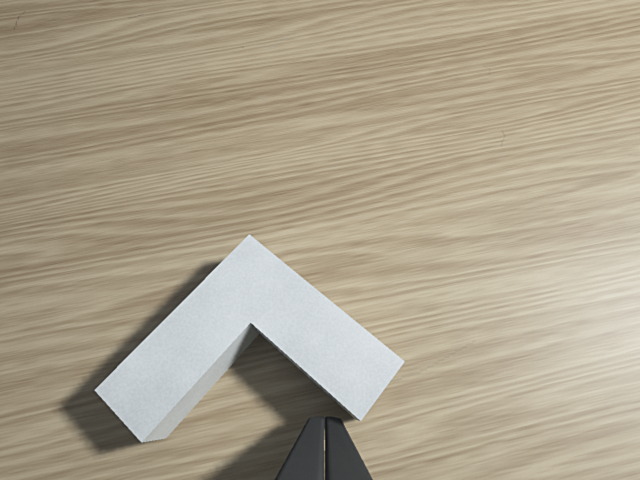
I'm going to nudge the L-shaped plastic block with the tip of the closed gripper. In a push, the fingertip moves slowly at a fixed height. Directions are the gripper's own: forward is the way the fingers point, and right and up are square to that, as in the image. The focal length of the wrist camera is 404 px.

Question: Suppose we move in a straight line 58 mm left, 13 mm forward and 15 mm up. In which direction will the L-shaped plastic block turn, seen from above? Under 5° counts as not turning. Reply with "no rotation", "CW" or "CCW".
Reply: CW
